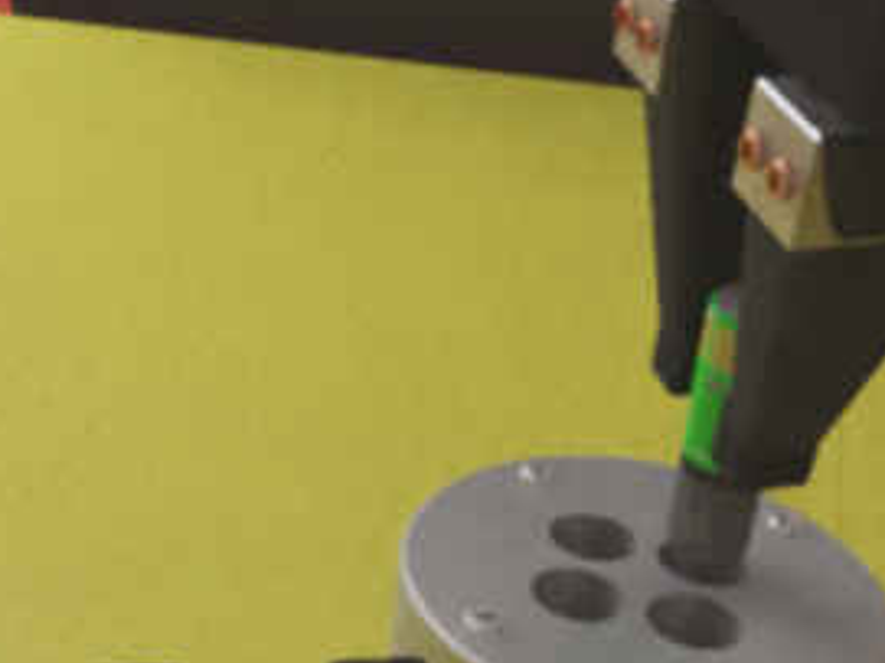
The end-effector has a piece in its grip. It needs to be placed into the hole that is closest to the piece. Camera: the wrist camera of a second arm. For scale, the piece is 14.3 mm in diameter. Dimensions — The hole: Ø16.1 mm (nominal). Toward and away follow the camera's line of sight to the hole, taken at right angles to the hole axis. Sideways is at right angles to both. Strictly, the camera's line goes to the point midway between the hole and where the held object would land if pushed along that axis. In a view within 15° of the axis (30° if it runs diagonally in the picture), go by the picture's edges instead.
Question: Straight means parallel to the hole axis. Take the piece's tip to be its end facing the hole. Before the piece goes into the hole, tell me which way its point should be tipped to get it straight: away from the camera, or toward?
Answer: Toward
